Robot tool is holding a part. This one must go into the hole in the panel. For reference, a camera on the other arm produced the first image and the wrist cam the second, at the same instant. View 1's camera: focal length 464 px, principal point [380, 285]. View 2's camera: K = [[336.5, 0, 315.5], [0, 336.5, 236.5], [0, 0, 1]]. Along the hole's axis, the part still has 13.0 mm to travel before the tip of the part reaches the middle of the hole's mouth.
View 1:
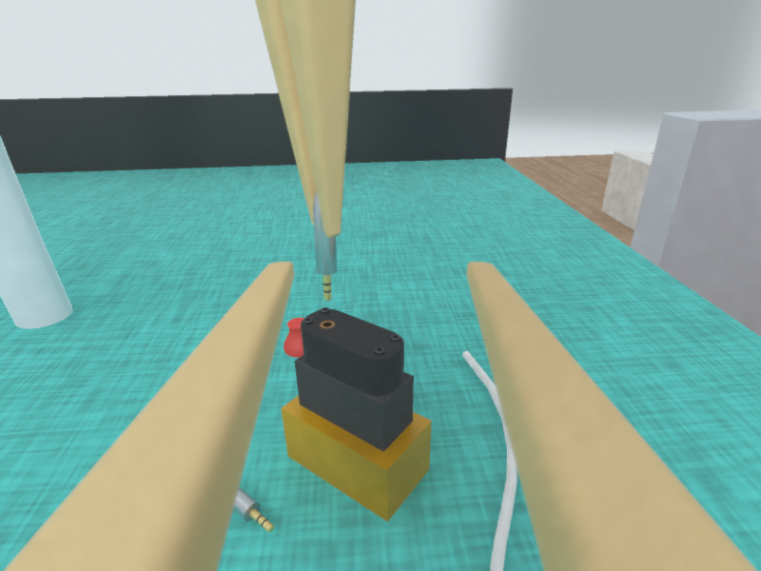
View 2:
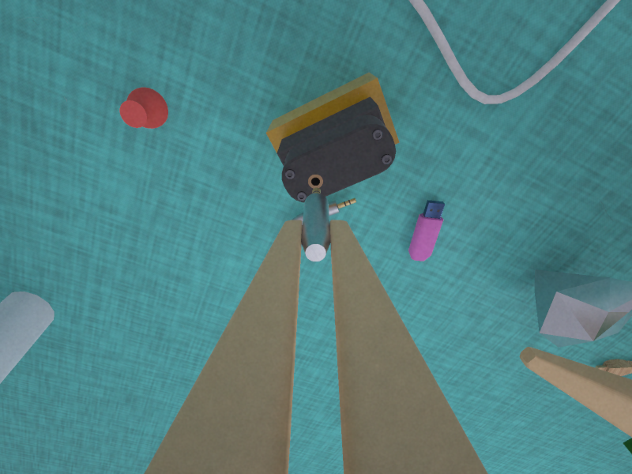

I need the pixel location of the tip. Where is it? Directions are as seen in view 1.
[327, 299]

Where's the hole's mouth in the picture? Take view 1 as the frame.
[327, 324]

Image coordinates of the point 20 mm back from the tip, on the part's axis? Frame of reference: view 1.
[326, 258]

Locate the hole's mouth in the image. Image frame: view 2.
[315, 181]

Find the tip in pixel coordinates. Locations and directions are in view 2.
[316, 191]

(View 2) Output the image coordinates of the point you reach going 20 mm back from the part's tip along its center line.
[316, 210]

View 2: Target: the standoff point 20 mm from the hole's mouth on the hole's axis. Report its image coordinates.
[315, 200]

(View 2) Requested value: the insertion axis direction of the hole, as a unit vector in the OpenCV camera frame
[0.00, -0.51, 0.86]

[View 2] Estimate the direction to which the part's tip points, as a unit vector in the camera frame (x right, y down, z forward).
[0.01, -0.48, 0.88]

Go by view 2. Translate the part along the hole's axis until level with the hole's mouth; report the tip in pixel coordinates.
[316, 179]

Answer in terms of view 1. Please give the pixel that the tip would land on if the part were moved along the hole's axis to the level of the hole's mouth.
[329, 324]

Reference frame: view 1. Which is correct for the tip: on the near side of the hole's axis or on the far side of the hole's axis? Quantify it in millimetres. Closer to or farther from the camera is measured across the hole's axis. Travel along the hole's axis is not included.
0.2 mm to the near side

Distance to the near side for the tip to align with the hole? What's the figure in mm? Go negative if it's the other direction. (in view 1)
-0.2

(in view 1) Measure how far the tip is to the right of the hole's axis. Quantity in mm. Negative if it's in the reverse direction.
1.0

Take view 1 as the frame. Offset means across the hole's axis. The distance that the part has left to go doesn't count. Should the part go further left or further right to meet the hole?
left
